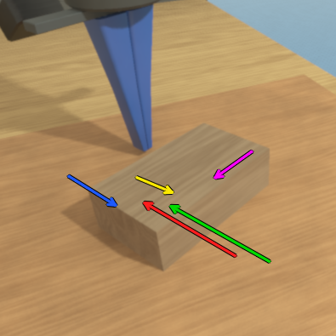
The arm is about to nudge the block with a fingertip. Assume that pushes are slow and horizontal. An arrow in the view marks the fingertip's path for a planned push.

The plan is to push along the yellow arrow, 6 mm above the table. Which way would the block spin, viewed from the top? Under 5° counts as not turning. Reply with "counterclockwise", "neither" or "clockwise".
neither

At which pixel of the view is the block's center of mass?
(186, 186)

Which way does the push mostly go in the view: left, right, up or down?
right
